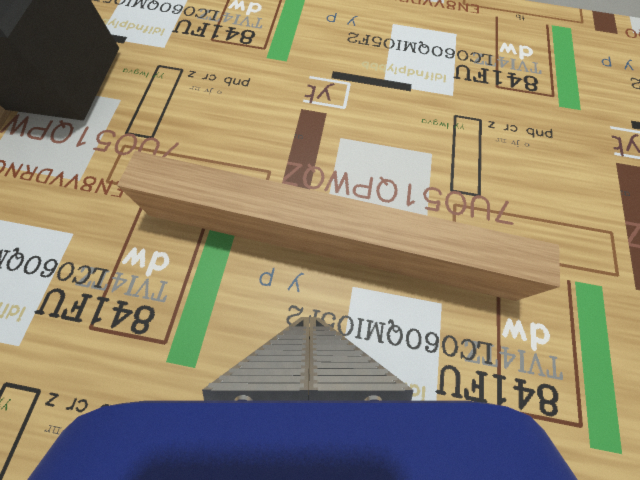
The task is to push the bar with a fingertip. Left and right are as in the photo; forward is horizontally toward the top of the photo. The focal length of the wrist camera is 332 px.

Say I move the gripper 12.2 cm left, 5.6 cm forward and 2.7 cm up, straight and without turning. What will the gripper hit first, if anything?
Nothing
